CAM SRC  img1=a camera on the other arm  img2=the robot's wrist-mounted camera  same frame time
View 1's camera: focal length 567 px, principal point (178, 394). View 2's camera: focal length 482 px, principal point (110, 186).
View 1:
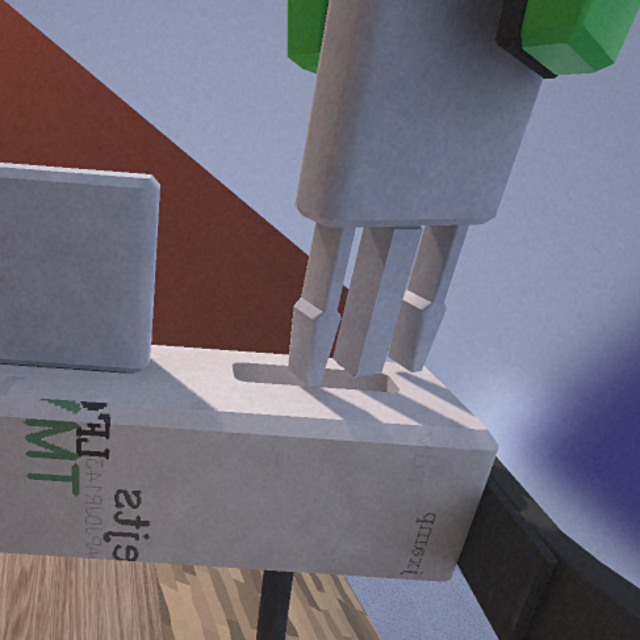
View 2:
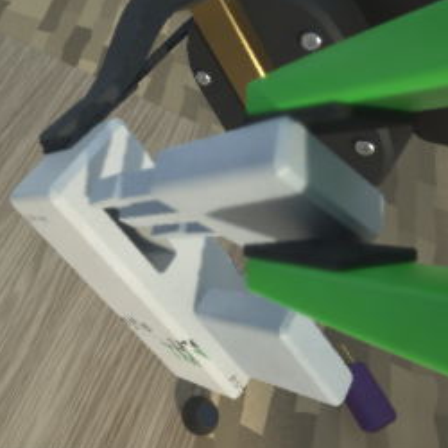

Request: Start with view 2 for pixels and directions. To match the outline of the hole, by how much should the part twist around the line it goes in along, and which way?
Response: Clockwise, 22°.

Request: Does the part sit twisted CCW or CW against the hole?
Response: It sits twisted 22° CCW.

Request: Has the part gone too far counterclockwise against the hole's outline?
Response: Yes

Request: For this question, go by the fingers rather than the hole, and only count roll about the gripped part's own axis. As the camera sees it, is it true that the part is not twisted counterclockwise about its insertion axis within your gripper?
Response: Yes

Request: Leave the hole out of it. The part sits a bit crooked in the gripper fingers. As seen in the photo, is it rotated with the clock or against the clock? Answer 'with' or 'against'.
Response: with

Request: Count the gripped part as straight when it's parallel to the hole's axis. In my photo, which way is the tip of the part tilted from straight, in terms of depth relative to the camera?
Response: Toward the camera

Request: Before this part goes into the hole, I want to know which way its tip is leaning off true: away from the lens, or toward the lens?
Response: Toward the lens

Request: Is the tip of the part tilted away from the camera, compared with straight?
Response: No

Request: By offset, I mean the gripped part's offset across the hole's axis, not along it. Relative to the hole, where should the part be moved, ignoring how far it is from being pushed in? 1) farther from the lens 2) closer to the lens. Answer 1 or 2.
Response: 1

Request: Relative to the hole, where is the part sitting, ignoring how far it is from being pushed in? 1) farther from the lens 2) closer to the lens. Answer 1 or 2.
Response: 2

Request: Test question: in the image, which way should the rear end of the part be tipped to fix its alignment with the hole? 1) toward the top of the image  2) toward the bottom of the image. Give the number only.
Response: 2

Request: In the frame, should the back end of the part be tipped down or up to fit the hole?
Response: down

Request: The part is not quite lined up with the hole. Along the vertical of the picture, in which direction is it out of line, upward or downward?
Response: Upward

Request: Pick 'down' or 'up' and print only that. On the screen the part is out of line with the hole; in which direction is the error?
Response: up

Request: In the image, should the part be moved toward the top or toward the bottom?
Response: Bottom
